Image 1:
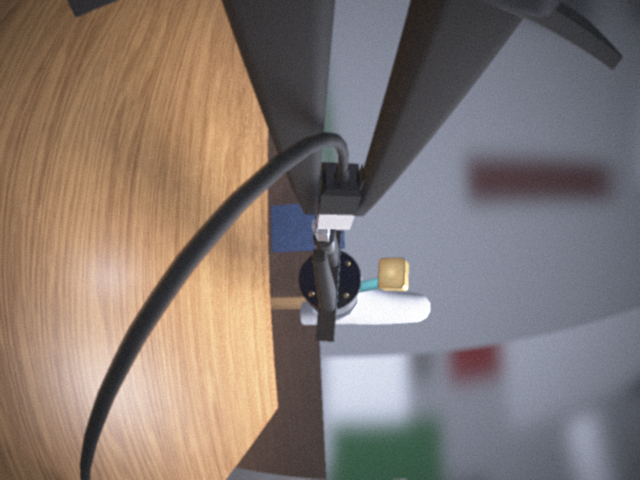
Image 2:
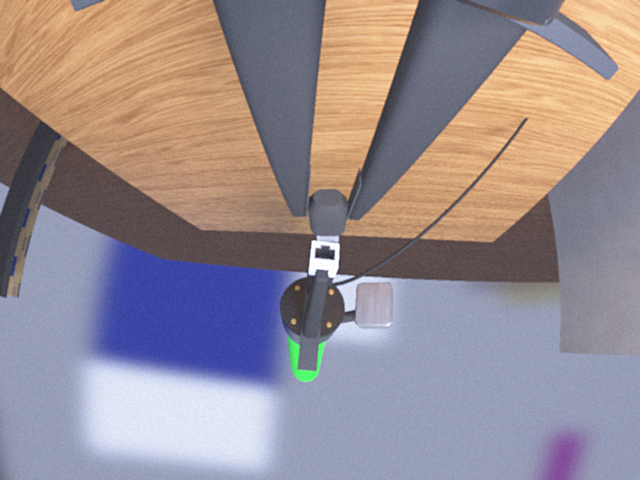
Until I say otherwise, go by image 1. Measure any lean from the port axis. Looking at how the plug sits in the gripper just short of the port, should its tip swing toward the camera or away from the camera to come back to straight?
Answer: Its tip should swing 6° away from the camera.
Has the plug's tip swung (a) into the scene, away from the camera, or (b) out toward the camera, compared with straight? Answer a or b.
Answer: b
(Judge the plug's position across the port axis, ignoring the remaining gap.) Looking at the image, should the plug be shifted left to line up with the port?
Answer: No
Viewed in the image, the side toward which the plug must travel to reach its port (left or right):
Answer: Right
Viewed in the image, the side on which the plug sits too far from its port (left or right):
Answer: Left
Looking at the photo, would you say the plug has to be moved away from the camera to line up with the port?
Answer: Yes
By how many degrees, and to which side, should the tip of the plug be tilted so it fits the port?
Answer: 6° to the right
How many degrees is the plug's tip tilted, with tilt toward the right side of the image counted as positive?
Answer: -6°
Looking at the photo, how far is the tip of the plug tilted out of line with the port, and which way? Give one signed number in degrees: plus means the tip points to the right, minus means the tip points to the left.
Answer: -6°
